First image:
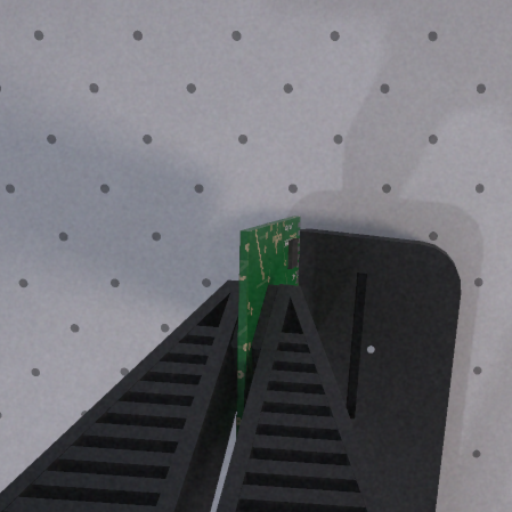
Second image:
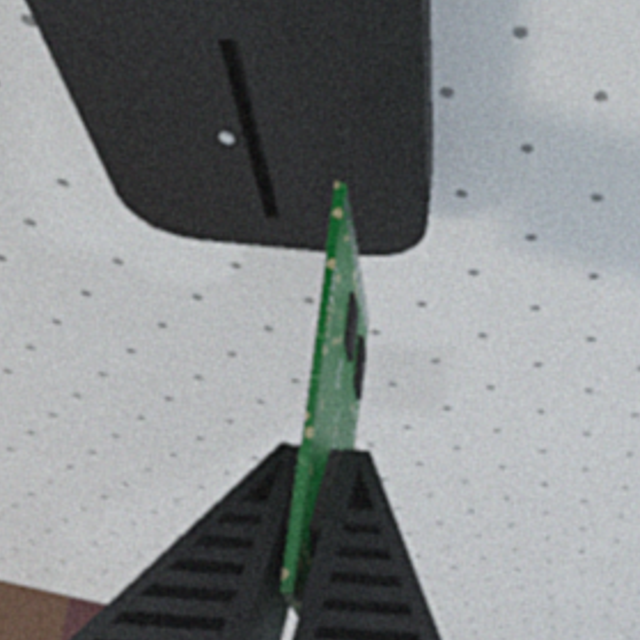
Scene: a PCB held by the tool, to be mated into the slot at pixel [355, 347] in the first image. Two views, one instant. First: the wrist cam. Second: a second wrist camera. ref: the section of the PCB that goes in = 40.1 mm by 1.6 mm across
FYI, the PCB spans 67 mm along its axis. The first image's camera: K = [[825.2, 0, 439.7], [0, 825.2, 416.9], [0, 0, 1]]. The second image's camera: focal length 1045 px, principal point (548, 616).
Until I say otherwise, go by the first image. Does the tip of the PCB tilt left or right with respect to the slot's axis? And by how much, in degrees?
1 degree left

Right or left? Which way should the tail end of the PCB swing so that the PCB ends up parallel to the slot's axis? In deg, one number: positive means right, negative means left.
-1

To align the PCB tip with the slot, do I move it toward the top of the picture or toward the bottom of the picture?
down

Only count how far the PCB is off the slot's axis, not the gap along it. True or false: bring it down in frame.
True

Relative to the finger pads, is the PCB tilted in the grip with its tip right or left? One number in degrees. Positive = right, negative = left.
0
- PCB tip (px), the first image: (294, 295)
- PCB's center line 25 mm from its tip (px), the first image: (279, 309)
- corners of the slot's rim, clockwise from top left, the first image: (357, 272), (367, 273), (354, 419), (345, 418)
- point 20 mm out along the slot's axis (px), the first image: (349, 362)
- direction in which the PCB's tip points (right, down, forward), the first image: [-0.03, -0.27, 0.96]
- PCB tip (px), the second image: (354, 257)
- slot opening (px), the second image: (252, 139)
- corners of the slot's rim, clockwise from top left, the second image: (217, 38), (237, 40), (280, 219), (265, 217)
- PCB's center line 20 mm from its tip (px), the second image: (341, 360)
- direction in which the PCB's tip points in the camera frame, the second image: [0.06, -0.96, 0.27]
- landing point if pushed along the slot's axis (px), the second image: (360, 205)
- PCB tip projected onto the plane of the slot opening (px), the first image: (300, 290)
